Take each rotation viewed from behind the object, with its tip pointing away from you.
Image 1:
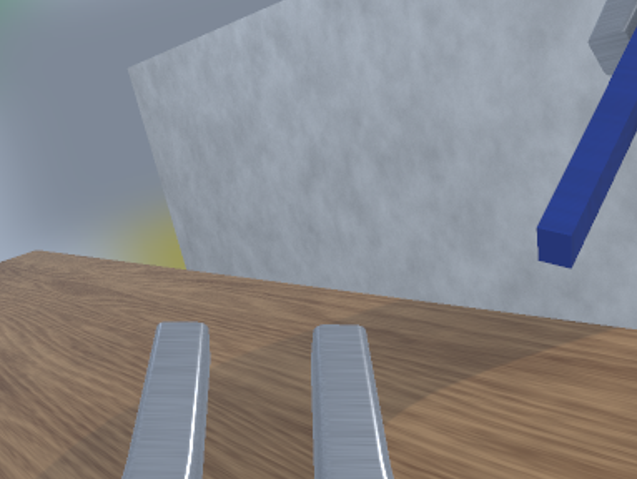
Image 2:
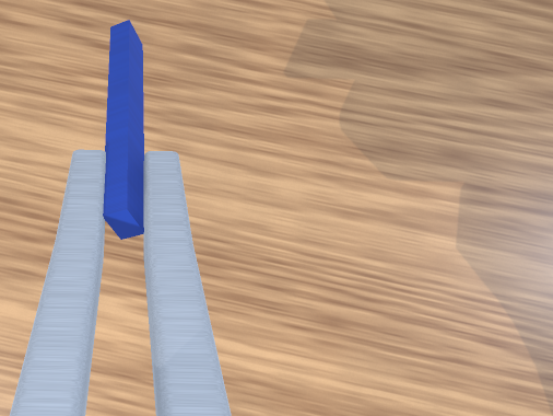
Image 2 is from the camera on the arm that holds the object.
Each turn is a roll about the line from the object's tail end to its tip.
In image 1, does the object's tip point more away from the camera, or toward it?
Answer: toward
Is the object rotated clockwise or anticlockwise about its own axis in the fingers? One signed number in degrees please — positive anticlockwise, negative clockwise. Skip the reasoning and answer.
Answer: +25.7
